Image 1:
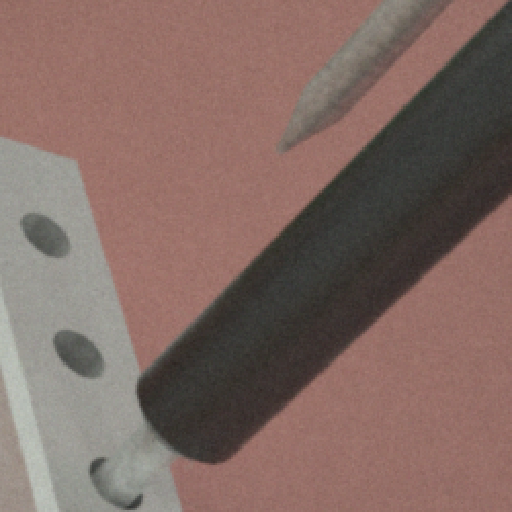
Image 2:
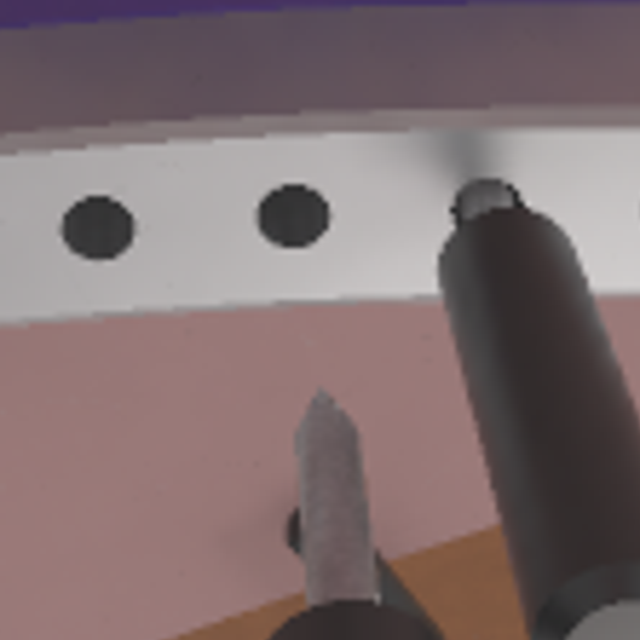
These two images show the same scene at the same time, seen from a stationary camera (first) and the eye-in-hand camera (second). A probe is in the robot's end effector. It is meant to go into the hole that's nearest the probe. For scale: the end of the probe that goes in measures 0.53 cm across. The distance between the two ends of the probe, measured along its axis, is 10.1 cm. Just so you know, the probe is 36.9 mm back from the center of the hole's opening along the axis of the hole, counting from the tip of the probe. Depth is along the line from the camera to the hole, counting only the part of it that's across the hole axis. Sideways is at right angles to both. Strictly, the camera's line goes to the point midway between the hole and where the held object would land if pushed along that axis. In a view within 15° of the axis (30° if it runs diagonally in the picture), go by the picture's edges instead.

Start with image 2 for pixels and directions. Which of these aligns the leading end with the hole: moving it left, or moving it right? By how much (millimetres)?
left, 0.1 mm
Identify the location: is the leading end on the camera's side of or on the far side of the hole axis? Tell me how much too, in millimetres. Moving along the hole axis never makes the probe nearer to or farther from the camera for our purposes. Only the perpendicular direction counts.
camera's side, 0.8 mm
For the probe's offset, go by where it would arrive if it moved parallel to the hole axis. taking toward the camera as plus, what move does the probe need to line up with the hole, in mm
-0.8 mm
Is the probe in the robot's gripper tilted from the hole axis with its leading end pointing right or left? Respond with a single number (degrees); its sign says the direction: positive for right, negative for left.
1
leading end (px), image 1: (278, 152)
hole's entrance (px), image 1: (79, 353)
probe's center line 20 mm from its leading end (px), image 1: (397, 22)
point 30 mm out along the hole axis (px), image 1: (233, 190)
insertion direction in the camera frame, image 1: [-0.45, 0.62, 0.64]
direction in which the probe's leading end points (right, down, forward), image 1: [-0.45, 0.64, 0.62]
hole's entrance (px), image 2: (293, 216)
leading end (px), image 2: (321, 391)
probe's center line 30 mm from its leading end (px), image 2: (342, 594)
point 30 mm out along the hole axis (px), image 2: (315, 360)
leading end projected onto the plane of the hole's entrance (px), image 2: (293, 209)
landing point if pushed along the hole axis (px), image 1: (85, 355)
